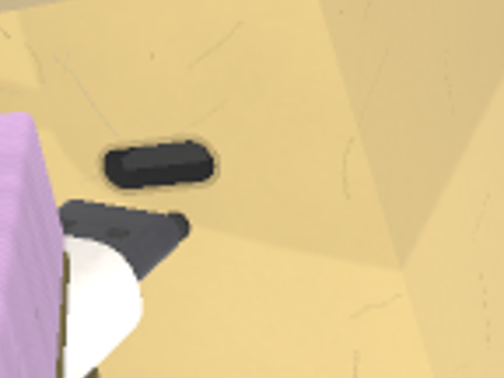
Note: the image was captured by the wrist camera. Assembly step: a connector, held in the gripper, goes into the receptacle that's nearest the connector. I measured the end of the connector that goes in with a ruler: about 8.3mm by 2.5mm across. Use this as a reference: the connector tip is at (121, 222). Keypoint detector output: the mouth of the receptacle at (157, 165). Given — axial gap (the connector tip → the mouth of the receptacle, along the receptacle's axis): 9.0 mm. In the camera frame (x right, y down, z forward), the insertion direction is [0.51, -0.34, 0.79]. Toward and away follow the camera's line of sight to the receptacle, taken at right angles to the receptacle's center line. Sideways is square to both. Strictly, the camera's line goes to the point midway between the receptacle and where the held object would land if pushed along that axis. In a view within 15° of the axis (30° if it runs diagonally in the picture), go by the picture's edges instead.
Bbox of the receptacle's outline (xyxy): [102, 140, 214, 189]
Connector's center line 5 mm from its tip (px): (77, 261)
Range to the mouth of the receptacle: 10.8 cm
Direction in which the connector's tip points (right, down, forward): [0.51, -0.34, 0.79]
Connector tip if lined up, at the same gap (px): (84, 225)

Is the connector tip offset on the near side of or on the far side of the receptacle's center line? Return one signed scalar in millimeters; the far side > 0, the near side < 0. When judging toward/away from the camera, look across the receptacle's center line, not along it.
-3

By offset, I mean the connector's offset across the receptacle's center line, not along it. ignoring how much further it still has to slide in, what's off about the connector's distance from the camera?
it's too close

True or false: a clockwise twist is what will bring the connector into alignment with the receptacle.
False
